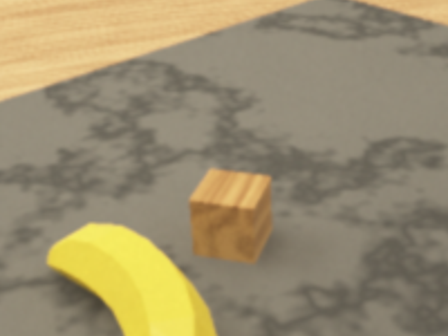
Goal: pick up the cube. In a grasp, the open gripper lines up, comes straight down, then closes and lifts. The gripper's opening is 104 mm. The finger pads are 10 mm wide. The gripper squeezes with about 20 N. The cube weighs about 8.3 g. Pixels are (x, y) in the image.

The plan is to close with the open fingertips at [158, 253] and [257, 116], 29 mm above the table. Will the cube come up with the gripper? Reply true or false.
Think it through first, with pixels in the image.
Way in: clear.
Between the pads: nothing. They close 5 mm short of it.
Answer: false
